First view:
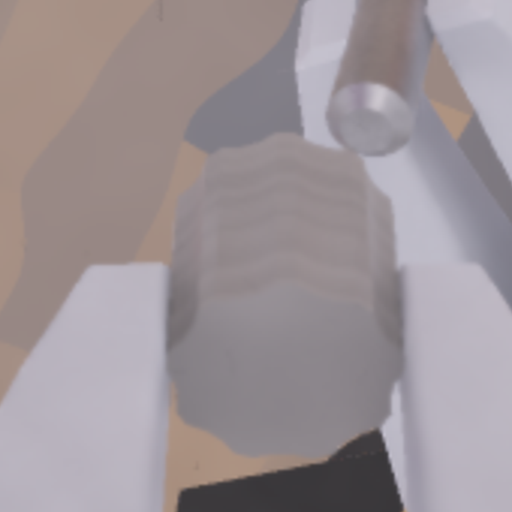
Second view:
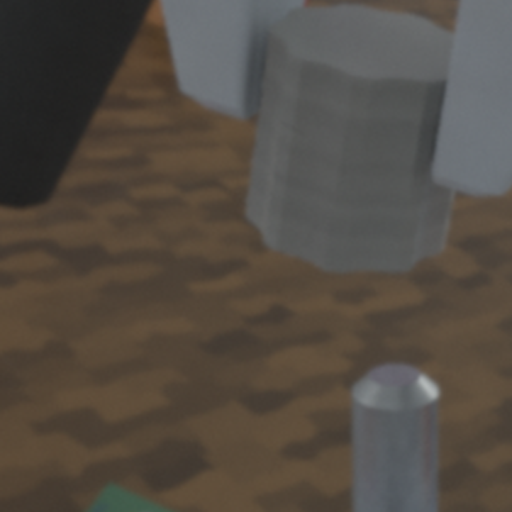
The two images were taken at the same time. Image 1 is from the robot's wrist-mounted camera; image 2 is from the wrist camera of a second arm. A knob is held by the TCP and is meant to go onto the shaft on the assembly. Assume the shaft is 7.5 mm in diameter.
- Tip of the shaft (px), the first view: [366, 130]
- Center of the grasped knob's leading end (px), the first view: [284, 217]
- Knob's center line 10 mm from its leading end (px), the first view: [284, 306]
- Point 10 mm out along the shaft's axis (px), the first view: [347, 202]
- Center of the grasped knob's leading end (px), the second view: [345, 227]
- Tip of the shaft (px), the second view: [394, 375]
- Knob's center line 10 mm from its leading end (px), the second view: [362, 119]
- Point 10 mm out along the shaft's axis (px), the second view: [394, 266]
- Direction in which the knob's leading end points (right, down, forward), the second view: [-0.15, 0.90, 0.41]
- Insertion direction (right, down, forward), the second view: [0.00, 0.96, 0.30]
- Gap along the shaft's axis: 12.8 mm
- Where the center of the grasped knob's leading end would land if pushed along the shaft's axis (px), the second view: [347, 365]
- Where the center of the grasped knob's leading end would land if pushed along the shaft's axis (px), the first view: [312, 124]
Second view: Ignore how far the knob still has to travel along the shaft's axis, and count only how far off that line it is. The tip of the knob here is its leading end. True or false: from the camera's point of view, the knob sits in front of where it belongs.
False
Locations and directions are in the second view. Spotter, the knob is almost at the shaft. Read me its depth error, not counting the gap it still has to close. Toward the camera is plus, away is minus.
-2.0 mm
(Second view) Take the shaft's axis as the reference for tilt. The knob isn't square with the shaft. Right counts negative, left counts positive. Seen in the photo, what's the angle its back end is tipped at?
-8.6°
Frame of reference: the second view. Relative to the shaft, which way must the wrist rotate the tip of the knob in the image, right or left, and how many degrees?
Right, 8.6 degrees
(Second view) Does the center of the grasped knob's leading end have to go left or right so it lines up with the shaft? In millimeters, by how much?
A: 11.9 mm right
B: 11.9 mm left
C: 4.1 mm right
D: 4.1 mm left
C
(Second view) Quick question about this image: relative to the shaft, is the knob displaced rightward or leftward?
It's displaced leftward.
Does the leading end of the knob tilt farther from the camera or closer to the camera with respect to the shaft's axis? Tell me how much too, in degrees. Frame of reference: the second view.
7.3° farther
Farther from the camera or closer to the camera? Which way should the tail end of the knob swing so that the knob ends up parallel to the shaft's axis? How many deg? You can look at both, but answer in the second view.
7.3° farther
